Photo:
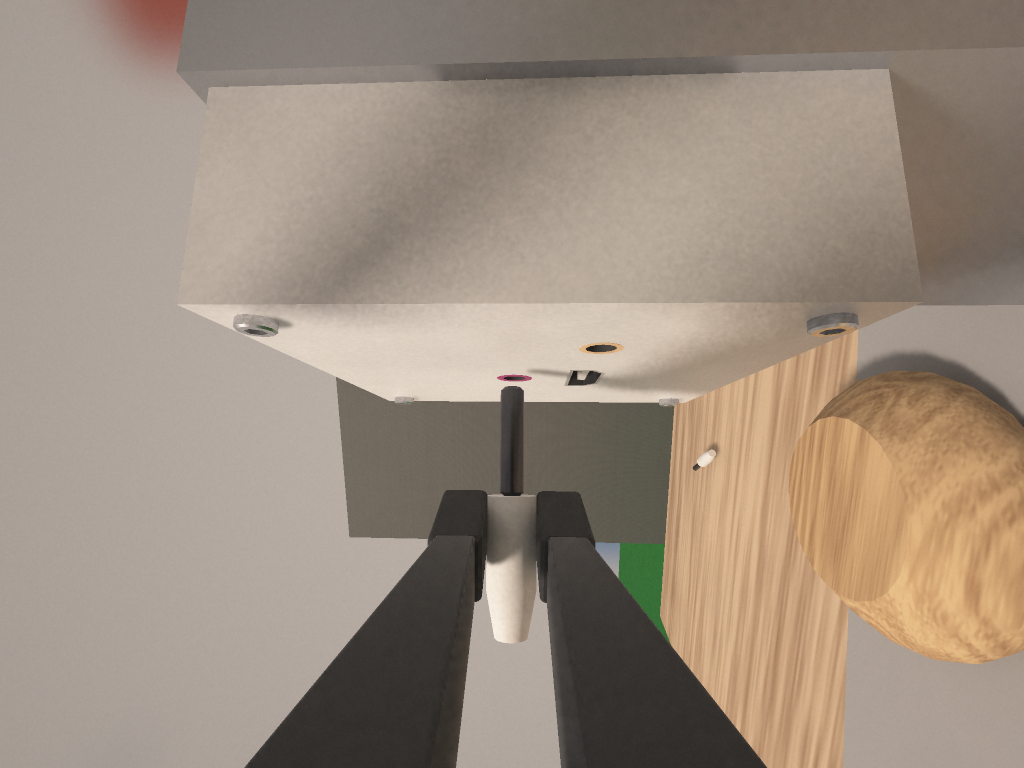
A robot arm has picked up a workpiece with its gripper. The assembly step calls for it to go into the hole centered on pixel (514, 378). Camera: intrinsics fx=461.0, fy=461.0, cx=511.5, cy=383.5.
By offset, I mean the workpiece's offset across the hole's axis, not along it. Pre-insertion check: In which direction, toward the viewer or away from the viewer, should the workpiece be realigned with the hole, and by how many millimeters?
Away from the viewer, 9.0 mm
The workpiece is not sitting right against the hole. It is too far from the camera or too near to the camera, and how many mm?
Too near to the camera, by 9.0 mm.
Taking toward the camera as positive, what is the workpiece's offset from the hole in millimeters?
9.0 mm
